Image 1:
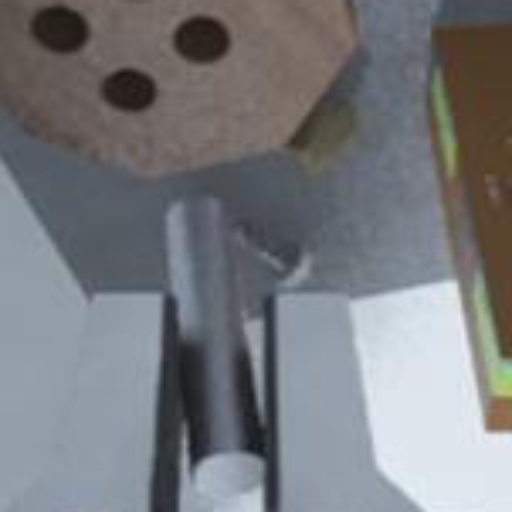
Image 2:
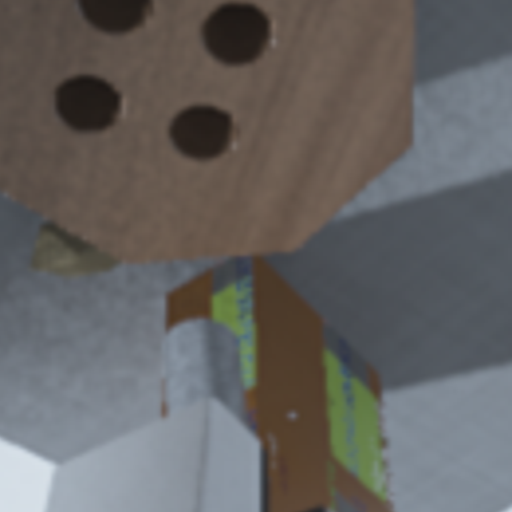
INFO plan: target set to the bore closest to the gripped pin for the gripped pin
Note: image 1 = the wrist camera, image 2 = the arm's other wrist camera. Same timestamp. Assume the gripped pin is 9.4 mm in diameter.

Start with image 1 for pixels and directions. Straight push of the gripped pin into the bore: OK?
Not yet. Tilt the gripped pin's back end 5 deg to the left and 2 deg further from the camera, pivoting on its tip. Then guide it straight in.
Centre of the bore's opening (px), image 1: (201, 40)
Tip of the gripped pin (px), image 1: (198, 219)
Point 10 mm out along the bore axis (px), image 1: (200, 78)
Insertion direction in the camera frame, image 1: [-0.01, -0.75, 0.66]
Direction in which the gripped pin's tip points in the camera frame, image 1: [-0.11, -0.73, 0.68]
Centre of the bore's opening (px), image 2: (203, 133)
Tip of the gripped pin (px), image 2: (200, 345)
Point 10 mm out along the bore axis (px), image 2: (202, 178)
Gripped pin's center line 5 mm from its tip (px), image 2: (203, 376)
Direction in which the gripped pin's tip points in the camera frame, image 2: [-0.09, -0.80, 0.59]
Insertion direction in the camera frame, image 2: [-0.01, -0.77, 0.64]
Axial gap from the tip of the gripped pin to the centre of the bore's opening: 0.0420 m
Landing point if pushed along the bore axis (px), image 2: (202, 134)
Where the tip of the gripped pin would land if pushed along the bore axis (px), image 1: (201, 41)
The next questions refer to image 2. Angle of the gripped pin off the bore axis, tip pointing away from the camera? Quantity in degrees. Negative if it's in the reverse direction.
-3
